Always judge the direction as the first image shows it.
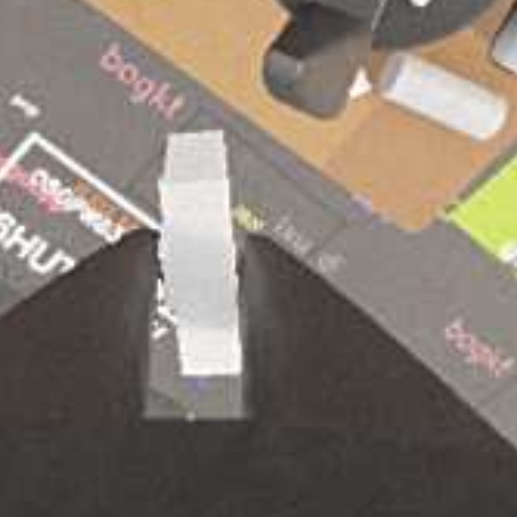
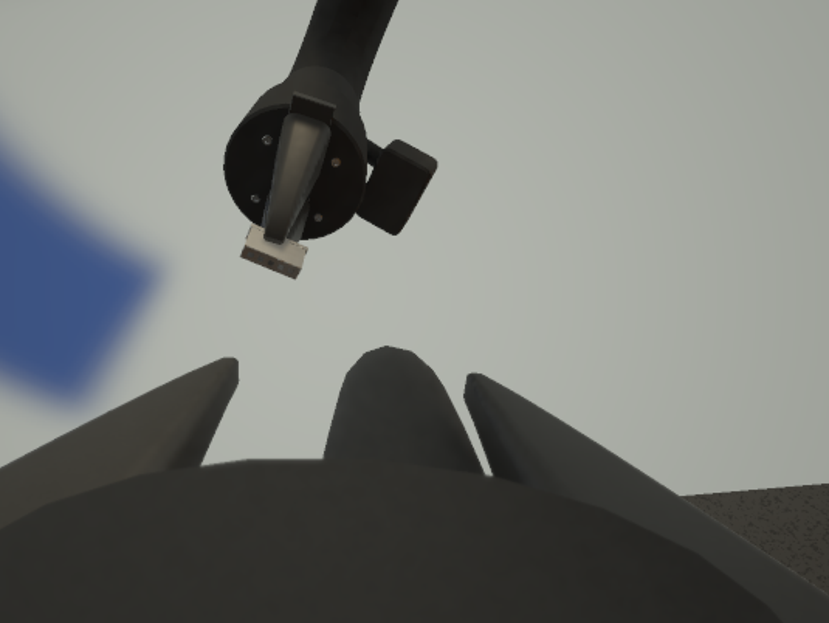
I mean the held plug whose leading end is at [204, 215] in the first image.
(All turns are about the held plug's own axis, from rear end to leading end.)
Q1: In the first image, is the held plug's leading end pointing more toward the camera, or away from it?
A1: Away
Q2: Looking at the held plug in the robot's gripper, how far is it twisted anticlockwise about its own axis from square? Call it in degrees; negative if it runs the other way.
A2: 9
